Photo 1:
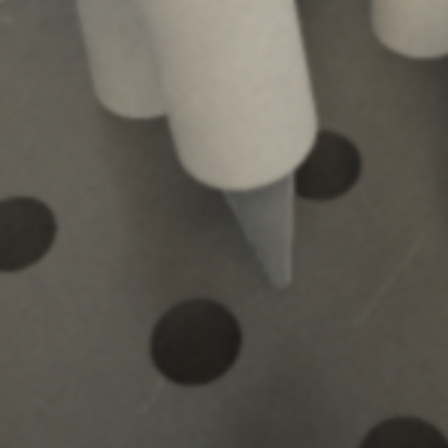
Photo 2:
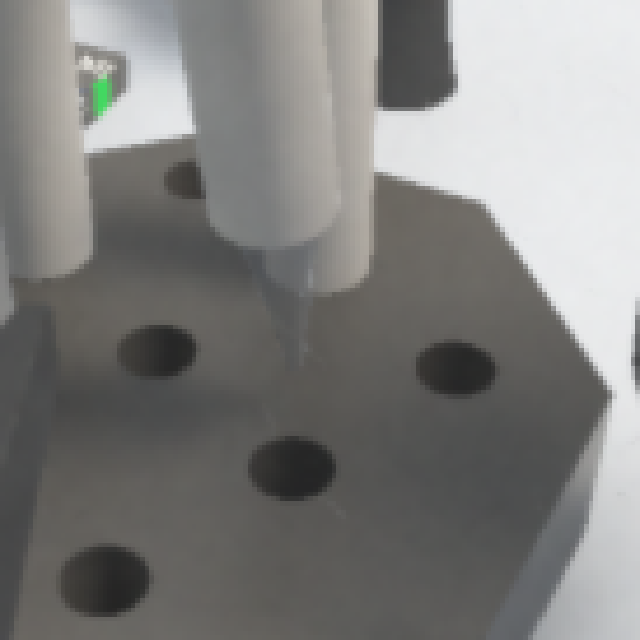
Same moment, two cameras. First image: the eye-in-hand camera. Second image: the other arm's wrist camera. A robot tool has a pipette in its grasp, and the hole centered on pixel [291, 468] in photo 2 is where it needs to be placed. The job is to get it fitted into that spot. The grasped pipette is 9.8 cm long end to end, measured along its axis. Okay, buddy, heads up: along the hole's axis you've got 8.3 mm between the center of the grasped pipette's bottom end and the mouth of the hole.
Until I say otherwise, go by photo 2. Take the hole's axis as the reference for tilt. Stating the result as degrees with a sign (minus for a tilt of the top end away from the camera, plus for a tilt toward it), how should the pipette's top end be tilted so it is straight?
-4°
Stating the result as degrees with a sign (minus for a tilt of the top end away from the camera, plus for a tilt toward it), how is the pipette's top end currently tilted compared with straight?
+4°
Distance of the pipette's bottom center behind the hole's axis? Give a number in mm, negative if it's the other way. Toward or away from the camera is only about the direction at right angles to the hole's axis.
11.9
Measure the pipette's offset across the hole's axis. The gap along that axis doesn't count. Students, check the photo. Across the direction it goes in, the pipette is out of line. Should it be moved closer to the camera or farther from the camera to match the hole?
Closer
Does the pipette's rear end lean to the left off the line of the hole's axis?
Yes
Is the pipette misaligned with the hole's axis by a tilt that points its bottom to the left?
No
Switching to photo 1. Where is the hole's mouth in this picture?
(195, 341)
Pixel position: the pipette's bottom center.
(281, 281)
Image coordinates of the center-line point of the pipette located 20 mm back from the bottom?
(258, 181)
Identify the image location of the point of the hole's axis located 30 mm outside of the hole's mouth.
(174, 207)
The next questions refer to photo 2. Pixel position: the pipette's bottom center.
(295, 364)
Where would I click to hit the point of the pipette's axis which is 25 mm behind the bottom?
(277, 229)
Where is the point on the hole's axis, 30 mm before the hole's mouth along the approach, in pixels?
(291, 299)
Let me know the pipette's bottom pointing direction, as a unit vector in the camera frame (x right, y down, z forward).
[0.10, 0.69, 0.72]
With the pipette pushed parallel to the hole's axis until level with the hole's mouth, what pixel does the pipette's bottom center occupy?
(295, 407)
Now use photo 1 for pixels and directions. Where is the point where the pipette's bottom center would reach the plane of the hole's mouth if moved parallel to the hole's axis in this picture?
(284, 315)
